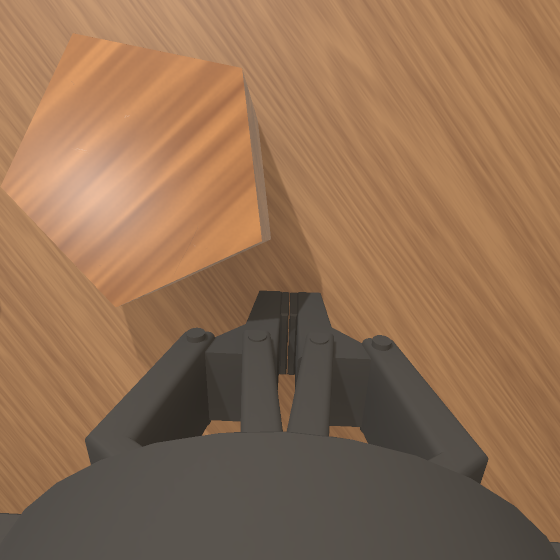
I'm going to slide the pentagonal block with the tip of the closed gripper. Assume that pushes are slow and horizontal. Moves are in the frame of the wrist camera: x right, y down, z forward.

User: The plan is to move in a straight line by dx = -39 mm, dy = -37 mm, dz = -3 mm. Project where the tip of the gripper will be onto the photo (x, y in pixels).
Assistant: (167, 206)

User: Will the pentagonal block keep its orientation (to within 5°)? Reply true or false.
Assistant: false

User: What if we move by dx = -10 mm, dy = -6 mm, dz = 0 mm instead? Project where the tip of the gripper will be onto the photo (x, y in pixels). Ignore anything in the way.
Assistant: (258, 301)
